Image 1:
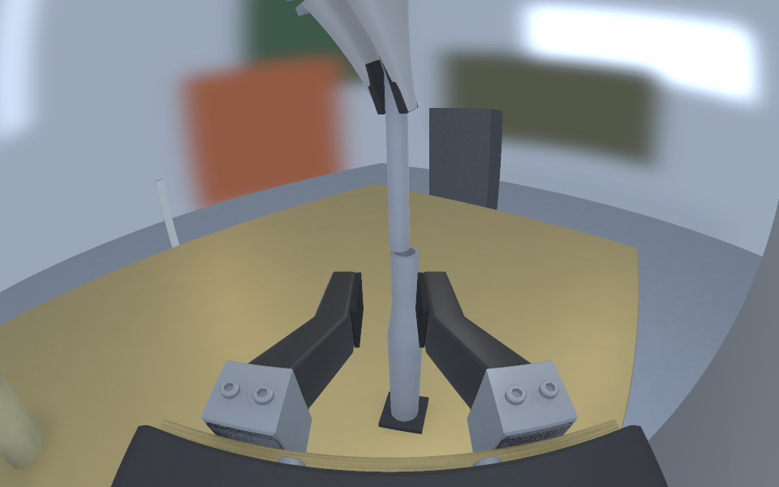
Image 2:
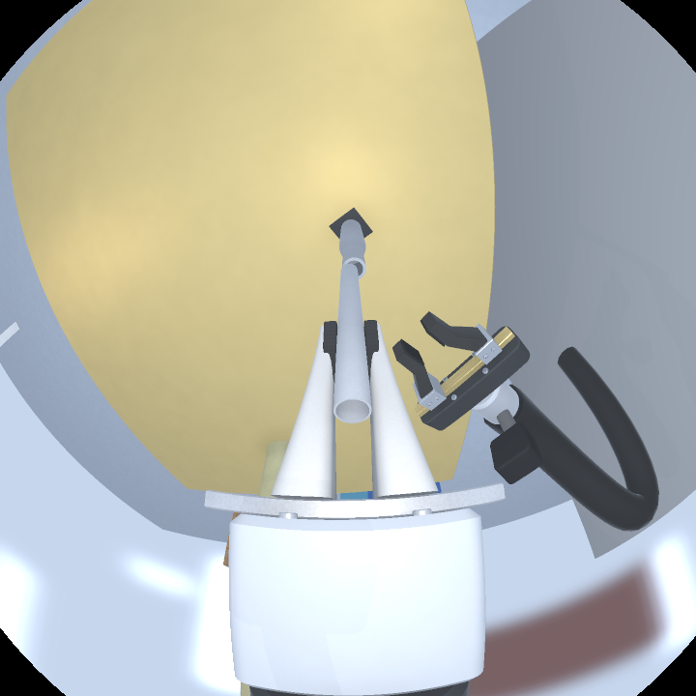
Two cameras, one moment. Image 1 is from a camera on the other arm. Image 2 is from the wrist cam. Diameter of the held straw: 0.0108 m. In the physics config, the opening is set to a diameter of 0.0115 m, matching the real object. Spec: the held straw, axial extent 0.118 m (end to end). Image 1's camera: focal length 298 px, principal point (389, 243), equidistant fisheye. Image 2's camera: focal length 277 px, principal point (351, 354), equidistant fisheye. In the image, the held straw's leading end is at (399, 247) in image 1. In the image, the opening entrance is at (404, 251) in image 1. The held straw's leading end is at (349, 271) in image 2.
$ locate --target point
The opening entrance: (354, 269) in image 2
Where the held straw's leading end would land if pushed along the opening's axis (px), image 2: (349, 270)
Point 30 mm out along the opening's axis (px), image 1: (404, 198)

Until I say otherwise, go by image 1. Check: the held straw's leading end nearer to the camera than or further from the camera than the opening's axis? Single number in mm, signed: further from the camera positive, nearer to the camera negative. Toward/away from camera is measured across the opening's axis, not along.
1.8

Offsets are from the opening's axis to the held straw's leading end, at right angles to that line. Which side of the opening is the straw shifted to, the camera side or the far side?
The far side, 1.8 mm.
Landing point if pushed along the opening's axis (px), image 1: (399, 250)
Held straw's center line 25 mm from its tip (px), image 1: (398, 204)
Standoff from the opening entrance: 1.5 mm
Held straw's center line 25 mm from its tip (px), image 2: (349, 285)
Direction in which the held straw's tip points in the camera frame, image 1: [0.03, 0.91, 0.41]
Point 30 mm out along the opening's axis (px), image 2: (355, 286)

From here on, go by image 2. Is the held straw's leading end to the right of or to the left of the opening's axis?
Left

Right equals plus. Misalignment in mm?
-3.3 mm
